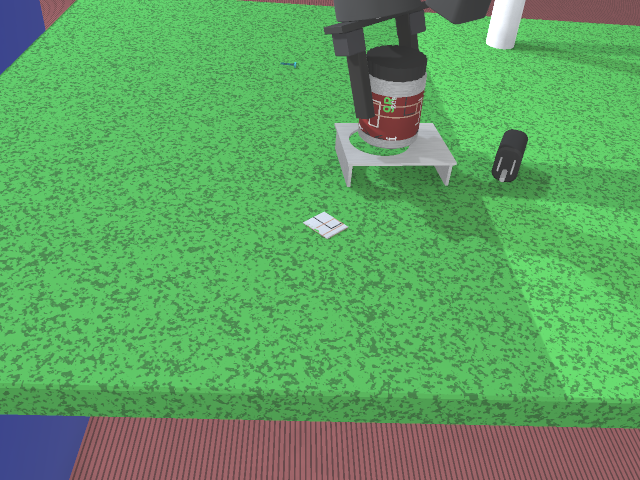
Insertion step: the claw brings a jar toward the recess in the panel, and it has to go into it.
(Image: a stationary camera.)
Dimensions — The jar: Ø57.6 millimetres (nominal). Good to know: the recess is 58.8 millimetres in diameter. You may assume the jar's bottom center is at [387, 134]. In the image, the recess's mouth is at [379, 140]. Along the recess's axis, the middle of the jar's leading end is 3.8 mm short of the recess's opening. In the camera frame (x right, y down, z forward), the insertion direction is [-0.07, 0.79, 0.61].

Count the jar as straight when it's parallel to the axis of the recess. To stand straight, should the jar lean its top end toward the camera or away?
away
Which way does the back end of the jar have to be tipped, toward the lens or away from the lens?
Away from the lens
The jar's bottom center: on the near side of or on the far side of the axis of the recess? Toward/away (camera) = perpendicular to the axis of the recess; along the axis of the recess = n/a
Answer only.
Far side
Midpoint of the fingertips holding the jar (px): [390, 106]
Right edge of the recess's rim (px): [409, 144]
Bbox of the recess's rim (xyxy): [349, 126, 409, 155]
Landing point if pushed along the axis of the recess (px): [386, 138]
